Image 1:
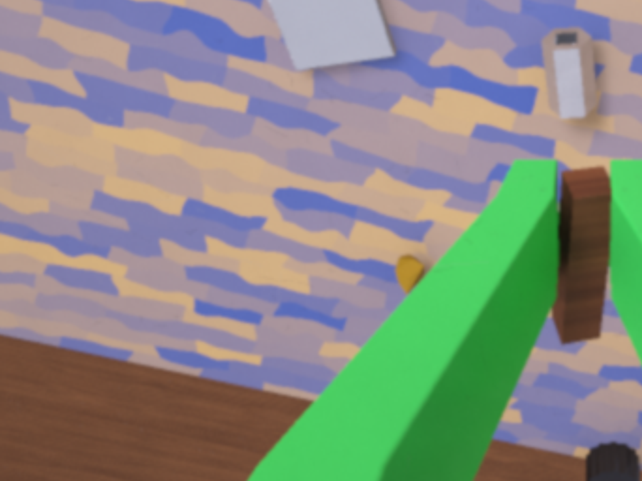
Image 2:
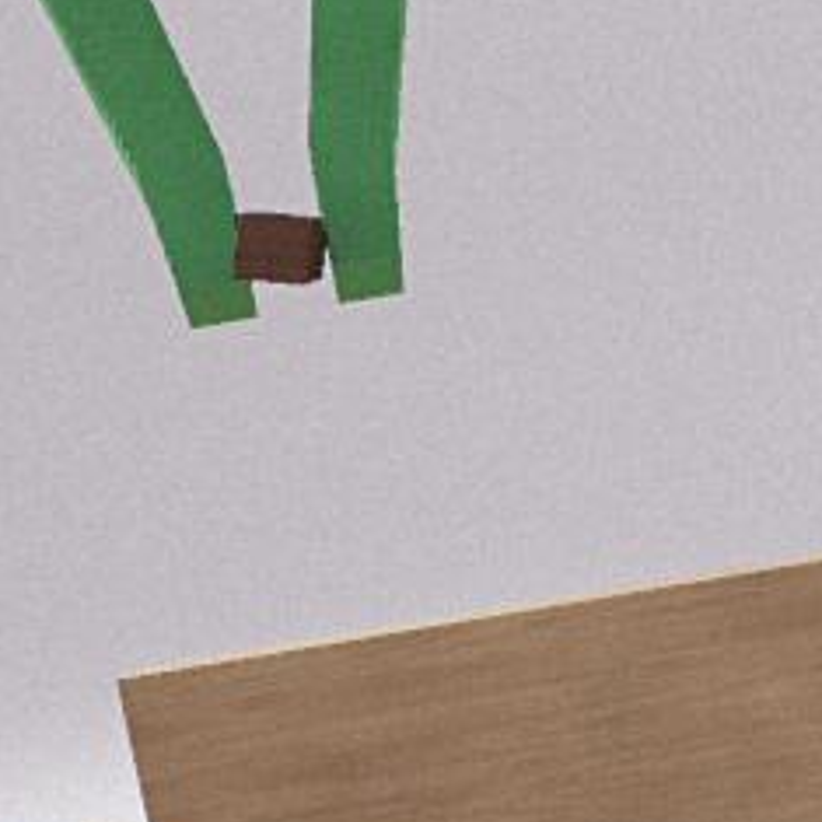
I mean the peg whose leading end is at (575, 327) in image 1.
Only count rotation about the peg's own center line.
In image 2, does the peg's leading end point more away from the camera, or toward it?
toward
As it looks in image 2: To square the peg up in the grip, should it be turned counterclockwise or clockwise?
counterclockwise
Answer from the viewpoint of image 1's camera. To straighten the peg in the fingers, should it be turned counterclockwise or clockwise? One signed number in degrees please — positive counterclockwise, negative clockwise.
-16.2
